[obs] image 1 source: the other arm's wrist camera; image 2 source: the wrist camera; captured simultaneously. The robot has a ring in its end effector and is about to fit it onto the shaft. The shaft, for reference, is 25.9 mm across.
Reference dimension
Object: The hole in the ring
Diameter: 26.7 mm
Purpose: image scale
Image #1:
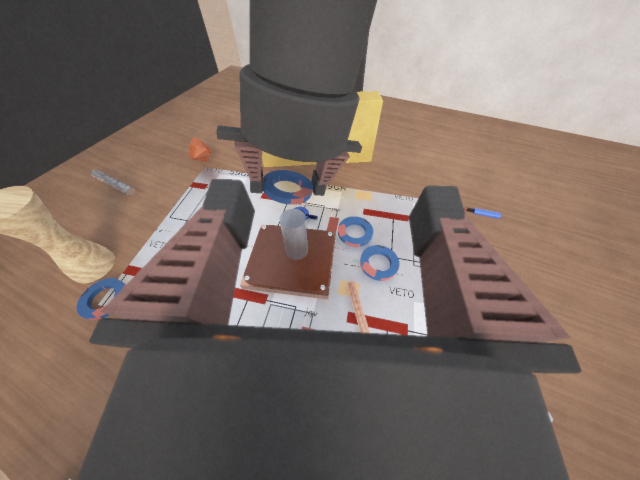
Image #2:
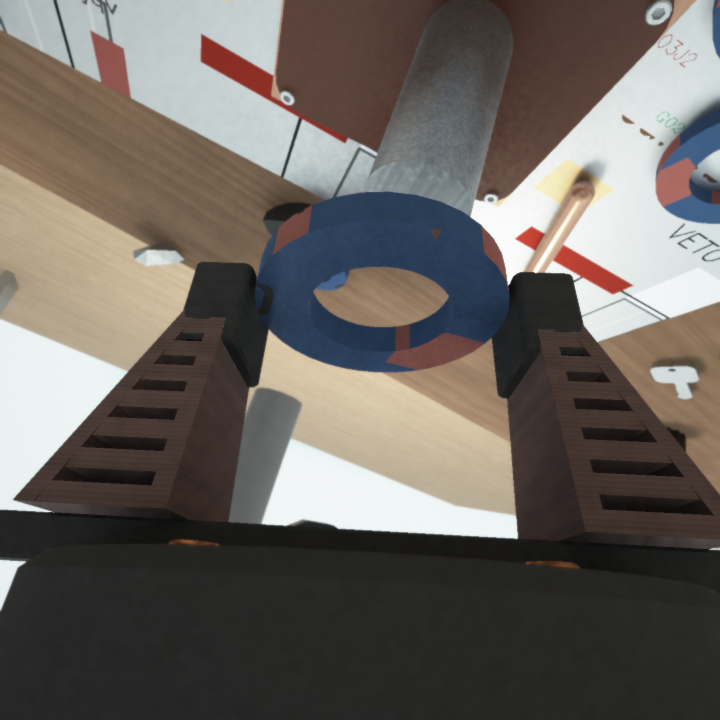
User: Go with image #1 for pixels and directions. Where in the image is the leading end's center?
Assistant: (287, 189)

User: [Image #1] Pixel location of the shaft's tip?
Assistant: (292, 218)

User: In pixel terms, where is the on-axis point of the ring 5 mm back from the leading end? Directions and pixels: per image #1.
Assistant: (288, 184)

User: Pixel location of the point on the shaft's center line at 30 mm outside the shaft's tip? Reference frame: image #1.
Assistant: (289, 196)

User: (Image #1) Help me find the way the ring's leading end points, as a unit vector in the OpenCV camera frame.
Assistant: [-0.20, 0.70, 0.68]

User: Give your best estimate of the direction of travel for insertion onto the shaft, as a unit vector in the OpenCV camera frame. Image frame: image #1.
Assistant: [0.00, 0.60, 0.80]

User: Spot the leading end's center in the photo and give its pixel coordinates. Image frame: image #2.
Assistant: (380, 288)

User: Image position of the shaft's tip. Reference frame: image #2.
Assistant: (416, 205)

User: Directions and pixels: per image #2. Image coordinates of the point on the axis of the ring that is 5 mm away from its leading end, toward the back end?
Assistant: (380, 309)

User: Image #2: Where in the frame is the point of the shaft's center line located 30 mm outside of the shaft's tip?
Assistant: (382, 312)

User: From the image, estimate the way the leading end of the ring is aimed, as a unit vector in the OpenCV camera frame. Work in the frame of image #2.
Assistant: [0.06, -0.87, 0.49]

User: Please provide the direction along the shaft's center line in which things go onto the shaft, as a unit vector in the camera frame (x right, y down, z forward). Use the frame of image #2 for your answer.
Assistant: [0.29, -0.89, 0.36]

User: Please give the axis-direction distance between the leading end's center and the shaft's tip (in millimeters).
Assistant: 30.2

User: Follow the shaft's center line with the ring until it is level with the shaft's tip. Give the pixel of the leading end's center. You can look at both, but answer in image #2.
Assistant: (418, 172)

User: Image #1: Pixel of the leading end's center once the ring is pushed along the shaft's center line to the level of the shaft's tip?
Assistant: (290, 211)

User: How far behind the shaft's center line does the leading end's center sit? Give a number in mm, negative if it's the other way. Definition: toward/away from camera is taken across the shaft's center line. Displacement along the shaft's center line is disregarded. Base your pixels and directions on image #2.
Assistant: -9.6

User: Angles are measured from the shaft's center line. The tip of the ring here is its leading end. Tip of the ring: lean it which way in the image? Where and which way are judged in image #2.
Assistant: Right

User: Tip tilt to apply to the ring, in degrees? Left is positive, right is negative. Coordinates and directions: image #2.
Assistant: -12°

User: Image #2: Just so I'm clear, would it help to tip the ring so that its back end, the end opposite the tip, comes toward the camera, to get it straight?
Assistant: No
